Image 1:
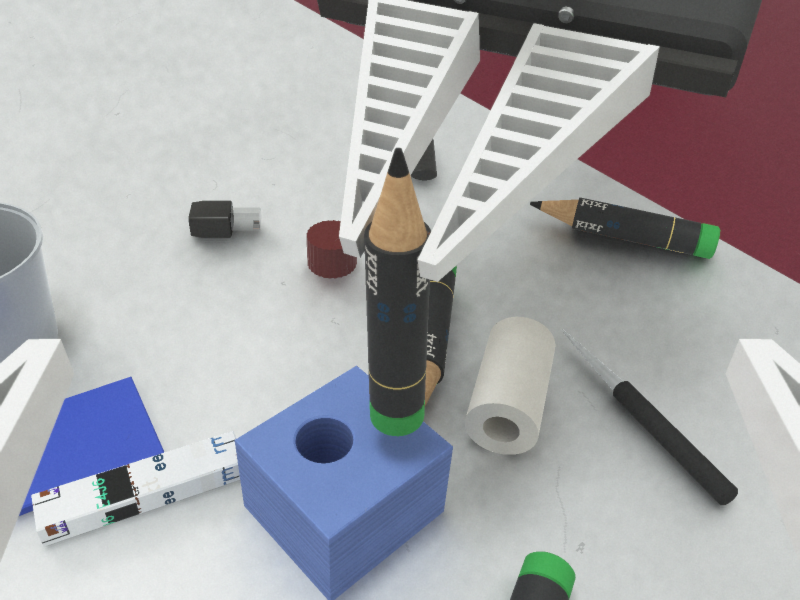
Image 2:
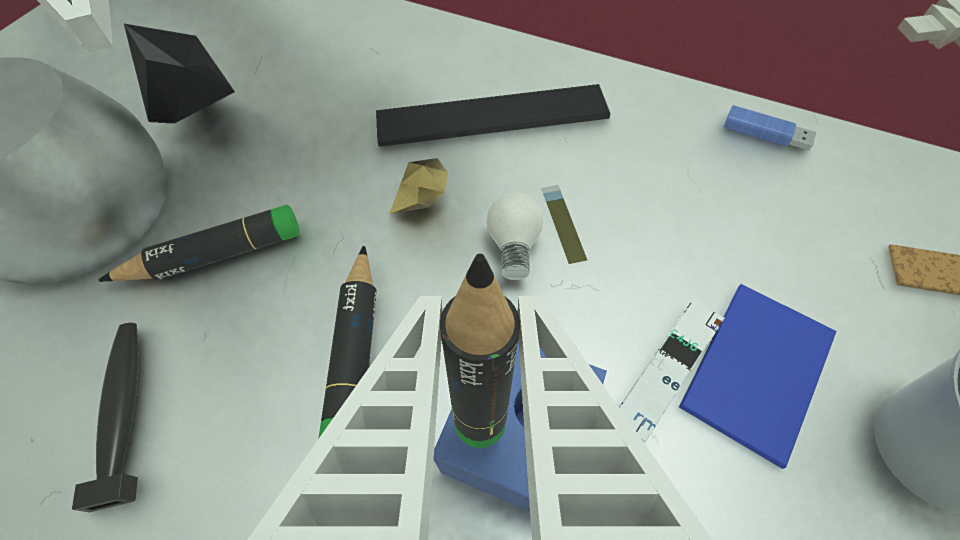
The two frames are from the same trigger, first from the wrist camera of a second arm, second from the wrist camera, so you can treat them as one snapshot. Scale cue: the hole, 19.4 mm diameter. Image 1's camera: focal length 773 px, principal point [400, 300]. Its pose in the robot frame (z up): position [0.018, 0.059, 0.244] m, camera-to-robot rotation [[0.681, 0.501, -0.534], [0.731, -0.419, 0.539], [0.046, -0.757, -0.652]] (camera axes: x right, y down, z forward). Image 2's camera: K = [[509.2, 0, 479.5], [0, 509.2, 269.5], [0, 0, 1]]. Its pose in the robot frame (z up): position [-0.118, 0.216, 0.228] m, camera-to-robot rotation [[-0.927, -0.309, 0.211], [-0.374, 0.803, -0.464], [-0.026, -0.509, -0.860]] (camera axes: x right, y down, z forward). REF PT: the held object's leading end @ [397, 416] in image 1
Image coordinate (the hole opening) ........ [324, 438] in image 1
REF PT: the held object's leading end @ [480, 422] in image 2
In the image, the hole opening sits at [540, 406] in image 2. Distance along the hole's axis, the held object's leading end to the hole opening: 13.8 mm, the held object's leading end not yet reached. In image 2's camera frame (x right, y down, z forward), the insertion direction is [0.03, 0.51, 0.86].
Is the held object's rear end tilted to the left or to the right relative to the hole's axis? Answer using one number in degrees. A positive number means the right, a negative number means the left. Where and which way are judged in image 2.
1
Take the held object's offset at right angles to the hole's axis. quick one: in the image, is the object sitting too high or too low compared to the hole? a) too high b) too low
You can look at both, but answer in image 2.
b
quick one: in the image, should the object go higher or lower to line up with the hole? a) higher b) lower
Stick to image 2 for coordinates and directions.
a
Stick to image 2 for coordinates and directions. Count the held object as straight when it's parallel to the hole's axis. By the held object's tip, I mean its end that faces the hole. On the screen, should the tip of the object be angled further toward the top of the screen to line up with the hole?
Yes
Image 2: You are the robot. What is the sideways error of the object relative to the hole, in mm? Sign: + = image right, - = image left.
-22.1 mm
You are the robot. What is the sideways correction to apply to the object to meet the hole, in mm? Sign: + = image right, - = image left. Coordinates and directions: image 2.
+22.1 mm
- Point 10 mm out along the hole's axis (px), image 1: [323, 419]
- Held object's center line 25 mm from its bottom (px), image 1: [397, 363]
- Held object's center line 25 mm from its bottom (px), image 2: [480, 397]
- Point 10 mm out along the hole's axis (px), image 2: [542, 398]
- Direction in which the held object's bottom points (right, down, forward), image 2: [0.00, 0.54, 0.84]
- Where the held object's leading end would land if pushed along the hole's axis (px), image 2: [480, 431]
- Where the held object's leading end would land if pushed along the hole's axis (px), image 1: [395, 443]
